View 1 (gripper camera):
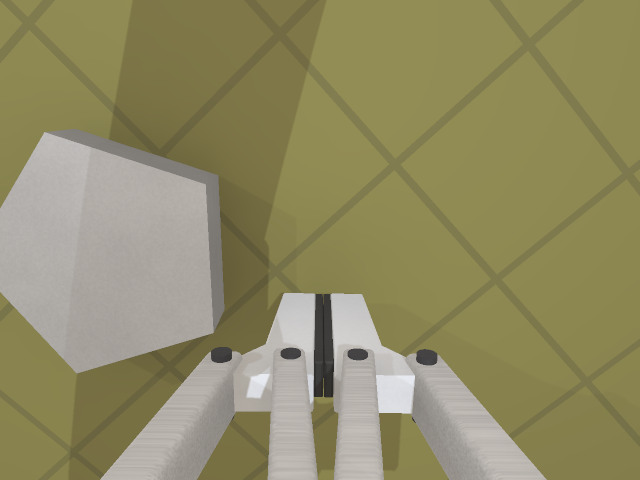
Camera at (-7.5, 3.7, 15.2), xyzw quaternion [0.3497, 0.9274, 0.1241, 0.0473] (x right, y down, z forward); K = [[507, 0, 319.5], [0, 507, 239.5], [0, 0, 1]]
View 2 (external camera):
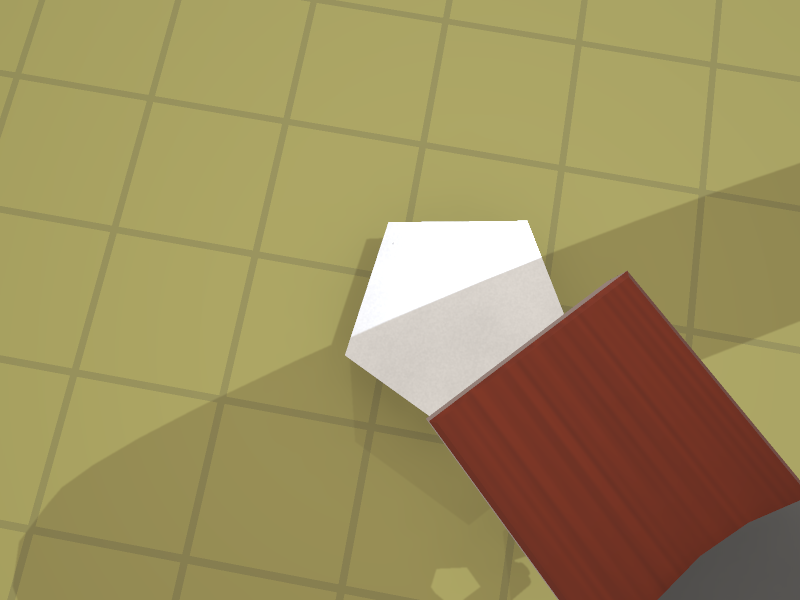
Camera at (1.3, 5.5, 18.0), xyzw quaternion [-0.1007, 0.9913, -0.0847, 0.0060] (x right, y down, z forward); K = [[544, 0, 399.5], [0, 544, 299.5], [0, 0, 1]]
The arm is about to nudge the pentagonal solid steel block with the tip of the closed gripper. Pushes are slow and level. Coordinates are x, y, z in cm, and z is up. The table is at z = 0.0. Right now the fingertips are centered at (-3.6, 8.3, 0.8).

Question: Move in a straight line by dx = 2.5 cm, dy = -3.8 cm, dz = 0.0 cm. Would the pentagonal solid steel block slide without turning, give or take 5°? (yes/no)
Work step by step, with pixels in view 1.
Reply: The push goes from (322, 307) to (175, 271).
In view 1, it goes mostly left.
The center of mass is at (114, 252).
The push's line passes through the center of mass.
Pushing left, through the center of mass, slides it with almost no turn.
Answer: yes

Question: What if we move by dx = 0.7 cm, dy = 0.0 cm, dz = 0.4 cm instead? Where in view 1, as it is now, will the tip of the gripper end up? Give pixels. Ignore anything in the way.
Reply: (305, 326)
